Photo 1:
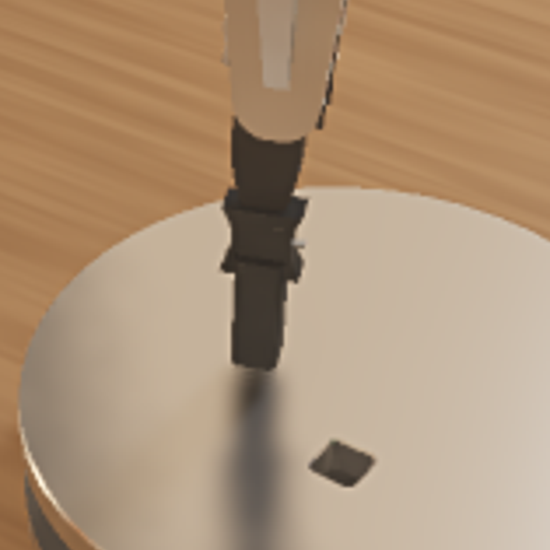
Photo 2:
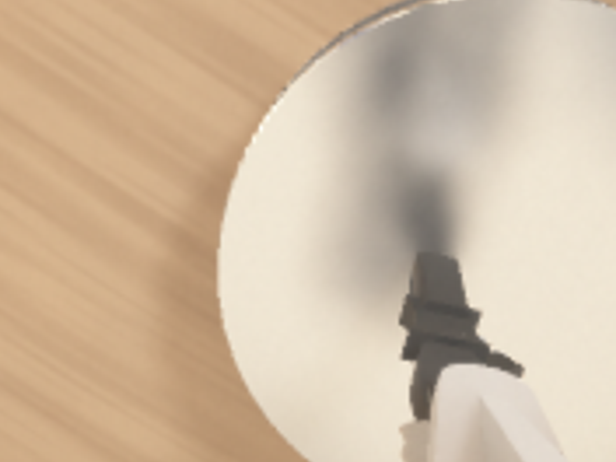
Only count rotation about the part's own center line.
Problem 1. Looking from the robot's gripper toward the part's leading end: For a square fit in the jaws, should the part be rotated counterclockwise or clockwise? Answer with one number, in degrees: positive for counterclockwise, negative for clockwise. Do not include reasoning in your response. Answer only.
0
